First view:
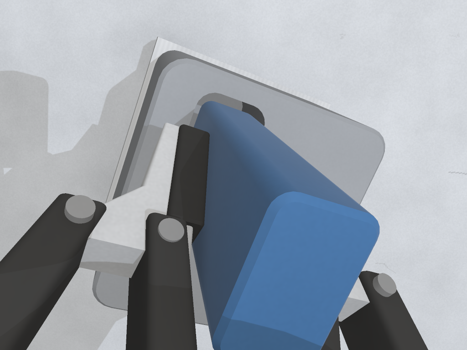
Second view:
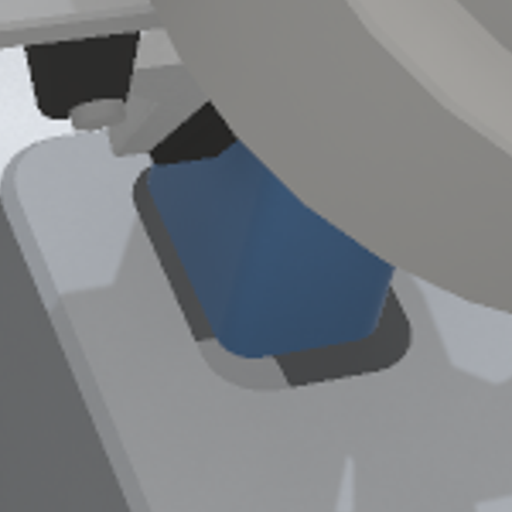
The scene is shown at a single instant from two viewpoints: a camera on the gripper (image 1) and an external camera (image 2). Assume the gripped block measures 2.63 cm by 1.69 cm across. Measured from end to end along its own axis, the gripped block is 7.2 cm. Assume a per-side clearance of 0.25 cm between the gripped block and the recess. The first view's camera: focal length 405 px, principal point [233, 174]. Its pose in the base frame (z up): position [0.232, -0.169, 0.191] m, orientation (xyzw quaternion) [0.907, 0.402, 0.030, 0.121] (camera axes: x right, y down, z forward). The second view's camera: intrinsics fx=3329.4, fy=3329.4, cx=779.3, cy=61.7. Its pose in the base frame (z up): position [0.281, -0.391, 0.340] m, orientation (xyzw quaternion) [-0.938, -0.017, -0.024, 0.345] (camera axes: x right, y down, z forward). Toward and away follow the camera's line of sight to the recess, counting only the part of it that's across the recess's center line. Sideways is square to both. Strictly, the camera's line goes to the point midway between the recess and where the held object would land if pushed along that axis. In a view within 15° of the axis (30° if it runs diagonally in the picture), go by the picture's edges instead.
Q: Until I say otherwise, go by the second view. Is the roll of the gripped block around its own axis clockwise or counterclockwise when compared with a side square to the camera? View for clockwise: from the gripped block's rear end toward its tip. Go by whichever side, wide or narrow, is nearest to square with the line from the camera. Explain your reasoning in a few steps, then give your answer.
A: Across its tip, its midline runs from [189, 268] to [329, 244]
Square to the camera, that would run from [186, 237] to [333, 275]
So it's rolled about 32° counterclockwise
Final answer: Counterclockwise
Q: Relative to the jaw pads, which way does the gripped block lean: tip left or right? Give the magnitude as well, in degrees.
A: 0°
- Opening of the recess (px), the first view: [219, 148]
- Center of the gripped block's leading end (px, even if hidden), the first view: [215, 148]
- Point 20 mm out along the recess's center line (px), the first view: [231, 169]
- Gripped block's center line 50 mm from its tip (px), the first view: [256, 220]
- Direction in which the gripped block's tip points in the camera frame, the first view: [-0.20, -0.33, 0.92]
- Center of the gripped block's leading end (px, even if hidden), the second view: [260, 256]
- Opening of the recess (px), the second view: [271, 263]
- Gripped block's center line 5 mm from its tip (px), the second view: [269, 222]
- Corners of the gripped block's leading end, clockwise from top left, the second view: [149, 178], [286, 158], [373, 335], [231, 360]
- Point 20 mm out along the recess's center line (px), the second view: [309, 125]
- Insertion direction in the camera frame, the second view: [-0.28, 0.70, 0.65]
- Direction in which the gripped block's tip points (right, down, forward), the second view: [-0.28, 0.70, 0.66]
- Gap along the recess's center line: 1.3 mm
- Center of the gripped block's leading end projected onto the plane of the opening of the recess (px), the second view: [257, 264]
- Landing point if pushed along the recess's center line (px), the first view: [214, 147]
